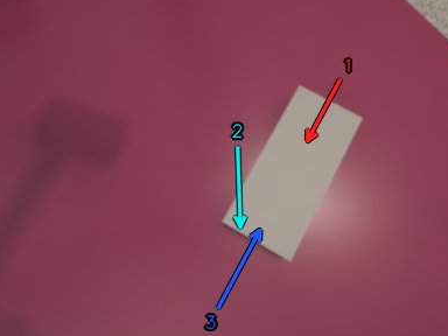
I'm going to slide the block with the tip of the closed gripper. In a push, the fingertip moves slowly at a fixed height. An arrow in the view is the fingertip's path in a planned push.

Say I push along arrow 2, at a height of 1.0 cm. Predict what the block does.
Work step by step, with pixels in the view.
The push goes from (237, 147) to (240, 226).
In the view, it goes mostly down.
The center of mass is at (292, 171).
The push's line passes left of the center of mass.
Pushing down, left of the center of mass, turns it counterclockwise.
Answer: It slides, and turns counterclockwise by about 10° (seen from above).
